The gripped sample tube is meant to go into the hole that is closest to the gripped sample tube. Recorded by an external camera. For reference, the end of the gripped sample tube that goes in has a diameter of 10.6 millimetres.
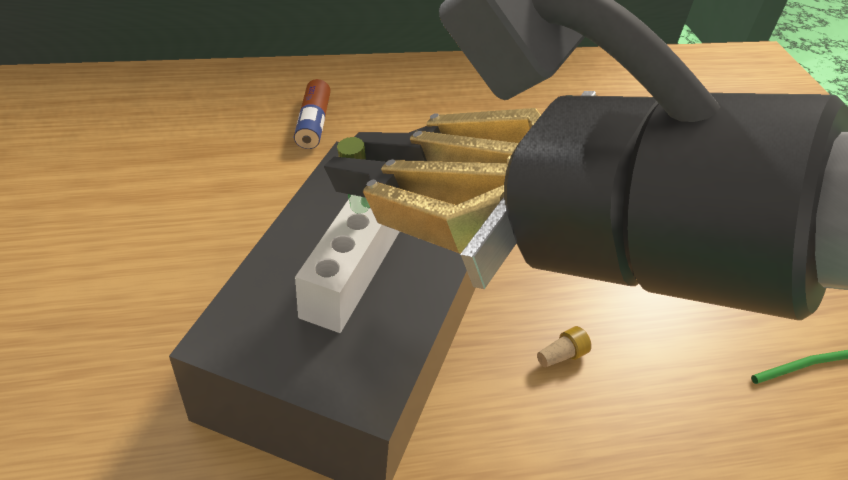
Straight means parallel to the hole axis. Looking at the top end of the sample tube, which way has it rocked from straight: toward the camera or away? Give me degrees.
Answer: Toward the camera, 2°
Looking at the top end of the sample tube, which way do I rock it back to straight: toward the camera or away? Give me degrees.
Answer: Away from the camera, 2°
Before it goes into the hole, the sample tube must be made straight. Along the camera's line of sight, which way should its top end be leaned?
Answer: Away from the camera
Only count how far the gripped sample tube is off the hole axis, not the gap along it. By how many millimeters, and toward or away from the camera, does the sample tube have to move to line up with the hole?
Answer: 3 mm toward the camera.
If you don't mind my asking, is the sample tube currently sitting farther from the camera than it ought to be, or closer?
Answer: farther
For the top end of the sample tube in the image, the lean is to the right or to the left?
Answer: left
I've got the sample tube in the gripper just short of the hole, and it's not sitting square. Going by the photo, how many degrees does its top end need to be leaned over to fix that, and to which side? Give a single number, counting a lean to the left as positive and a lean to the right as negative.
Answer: -7°
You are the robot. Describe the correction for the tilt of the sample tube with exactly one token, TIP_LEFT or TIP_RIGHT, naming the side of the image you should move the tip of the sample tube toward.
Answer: TIP_LEFT
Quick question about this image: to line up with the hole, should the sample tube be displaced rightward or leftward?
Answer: It should be displaced leftward.
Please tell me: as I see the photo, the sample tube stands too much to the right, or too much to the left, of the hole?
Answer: Too much to the right
